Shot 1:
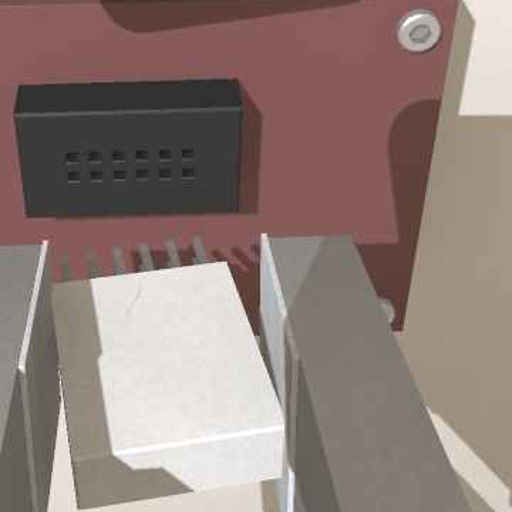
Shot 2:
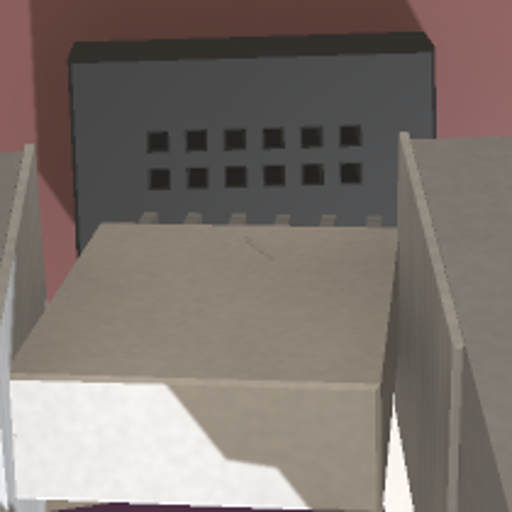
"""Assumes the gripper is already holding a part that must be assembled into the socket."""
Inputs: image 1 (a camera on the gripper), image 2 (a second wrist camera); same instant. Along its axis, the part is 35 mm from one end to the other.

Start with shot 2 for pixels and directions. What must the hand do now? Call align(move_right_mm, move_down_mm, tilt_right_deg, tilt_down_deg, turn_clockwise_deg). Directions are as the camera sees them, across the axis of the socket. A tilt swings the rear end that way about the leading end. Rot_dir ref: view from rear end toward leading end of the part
align(0.0, -0.9, 9, -2, 0)
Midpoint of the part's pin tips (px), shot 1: (130, 259)
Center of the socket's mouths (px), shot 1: (130, 166)
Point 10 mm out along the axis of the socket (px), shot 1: (130, 206)
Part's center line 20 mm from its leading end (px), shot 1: (156, 365)
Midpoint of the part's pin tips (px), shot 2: (262, 241)
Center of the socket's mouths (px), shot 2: (254, 157)
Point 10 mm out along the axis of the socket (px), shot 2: (257, 186)
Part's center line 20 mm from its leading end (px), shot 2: (227, 341)
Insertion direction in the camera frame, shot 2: [-0.01, -0.18, 0.98]
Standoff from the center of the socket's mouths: 22.6 mm
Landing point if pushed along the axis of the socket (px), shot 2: (254, 167)
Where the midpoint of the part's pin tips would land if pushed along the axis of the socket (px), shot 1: (130, 160)
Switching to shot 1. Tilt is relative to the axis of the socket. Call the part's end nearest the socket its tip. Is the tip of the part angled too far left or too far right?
Too far left
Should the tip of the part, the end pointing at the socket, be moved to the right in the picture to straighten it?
Yes
